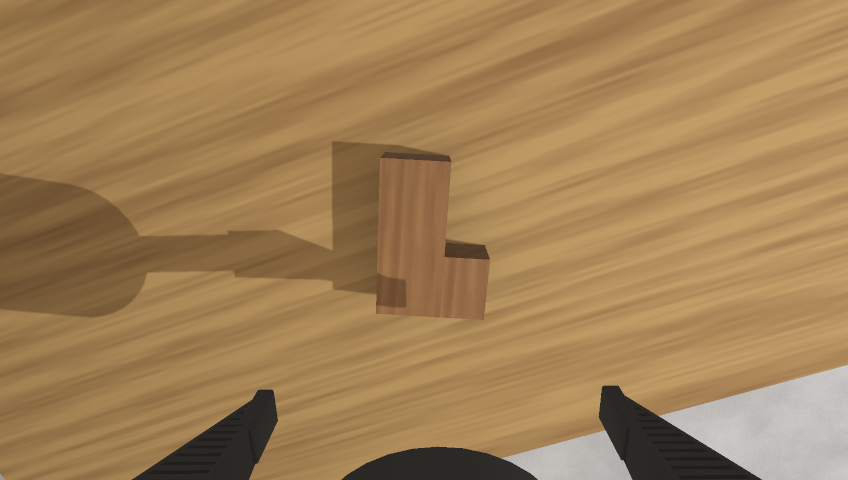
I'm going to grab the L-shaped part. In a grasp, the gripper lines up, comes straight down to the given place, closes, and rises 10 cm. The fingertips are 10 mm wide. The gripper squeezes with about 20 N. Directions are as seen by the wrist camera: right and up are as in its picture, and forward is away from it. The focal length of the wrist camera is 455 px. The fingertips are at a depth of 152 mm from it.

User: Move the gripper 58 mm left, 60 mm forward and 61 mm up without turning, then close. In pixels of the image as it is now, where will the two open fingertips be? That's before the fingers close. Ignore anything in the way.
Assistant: [195, 228] and [425, 224]

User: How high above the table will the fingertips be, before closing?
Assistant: 9 mm

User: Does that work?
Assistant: No
